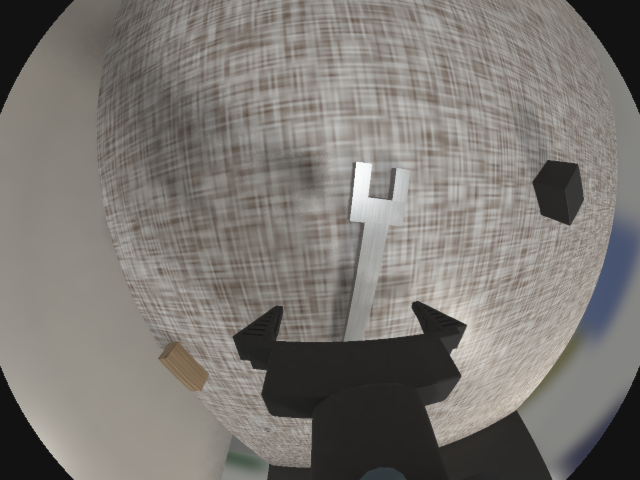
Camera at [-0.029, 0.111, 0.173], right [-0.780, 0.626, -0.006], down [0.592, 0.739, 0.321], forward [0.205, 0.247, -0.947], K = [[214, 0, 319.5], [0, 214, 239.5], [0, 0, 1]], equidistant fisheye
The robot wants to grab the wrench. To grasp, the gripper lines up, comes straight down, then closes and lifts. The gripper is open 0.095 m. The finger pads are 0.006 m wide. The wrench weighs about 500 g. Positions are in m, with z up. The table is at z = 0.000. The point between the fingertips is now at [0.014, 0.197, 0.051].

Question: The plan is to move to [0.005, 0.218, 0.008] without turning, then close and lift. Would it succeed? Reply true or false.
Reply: true

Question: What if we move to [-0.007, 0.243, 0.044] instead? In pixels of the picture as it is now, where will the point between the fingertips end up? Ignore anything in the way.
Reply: [400, 323]

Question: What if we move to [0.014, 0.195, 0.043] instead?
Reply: [347, 301]
